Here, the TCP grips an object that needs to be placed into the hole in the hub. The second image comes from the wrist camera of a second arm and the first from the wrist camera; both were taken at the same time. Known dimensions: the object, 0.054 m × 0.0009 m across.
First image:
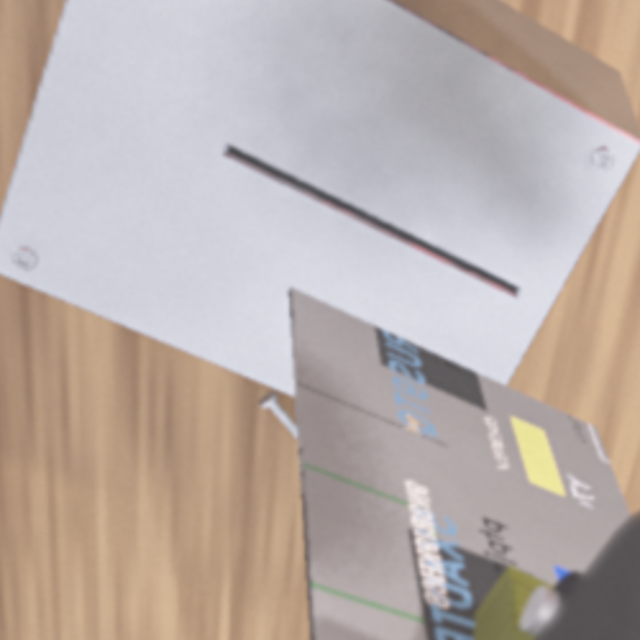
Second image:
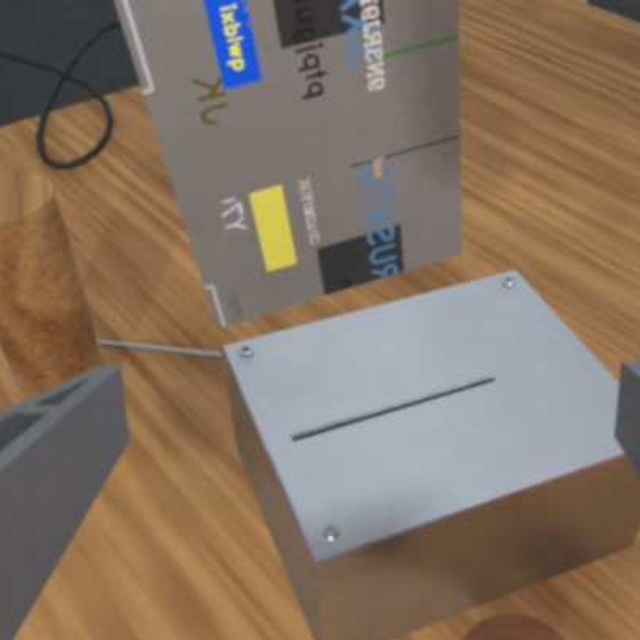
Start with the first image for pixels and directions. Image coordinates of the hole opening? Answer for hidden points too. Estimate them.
[380, 225]

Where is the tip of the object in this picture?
[453, 363]

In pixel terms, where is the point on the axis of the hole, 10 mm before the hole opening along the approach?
[378, 247]

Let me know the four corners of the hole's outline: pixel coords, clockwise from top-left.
[235, 149], [514, 287], [511, 292], [232, 156]

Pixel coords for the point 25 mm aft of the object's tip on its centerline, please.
[474, 448]

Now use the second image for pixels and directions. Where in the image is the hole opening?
[398, 406]

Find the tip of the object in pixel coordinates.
[342, 289]

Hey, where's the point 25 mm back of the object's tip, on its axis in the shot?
[326, 189]

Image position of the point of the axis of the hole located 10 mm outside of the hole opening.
[399, 376]

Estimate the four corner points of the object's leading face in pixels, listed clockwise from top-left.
[223, 324], [454, 253], [455, 256], [224, 327]

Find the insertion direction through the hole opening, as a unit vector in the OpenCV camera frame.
[-0.01, 0.73, 0.69]

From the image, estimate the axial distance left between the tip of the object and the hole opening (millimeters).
40.1 mm

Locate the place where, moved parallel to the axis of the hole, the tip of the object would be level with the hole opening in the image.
[346, 422]

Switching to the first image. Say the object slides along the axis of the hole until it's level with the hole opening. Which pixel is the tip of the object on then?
[452, 259]

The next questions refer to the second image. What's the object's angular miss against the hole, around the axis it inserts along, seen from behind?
3 degrees clockwise

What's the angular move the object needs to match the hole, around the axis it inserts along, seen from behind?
3 degrees counterclockwise

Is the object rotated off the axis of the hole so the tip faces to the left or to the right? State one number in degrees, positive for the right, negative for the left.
+5

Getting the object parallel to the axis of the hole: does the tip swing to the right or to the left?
left

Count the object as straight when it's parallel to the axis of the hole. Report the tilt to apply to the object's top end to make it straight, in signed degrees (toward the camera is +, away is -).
-4°

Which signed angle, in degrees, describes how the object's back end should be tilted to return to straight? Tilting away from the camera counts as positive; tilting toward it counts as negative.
+4°

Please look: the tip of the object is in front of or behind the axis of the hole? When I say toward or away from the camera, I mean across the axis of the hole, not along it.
in front

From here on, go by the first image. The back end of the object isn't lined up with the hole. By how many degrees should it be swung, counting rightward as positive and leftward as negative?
-7°

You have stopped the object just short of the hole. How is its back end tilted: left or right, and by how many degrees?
Right, 7°

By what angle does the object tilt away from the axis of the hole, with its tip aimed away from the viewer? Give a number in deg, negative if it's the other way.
-1

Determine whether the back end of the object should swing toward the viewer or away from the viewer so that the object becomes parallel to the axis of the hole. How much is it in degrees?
toward, 1 degree
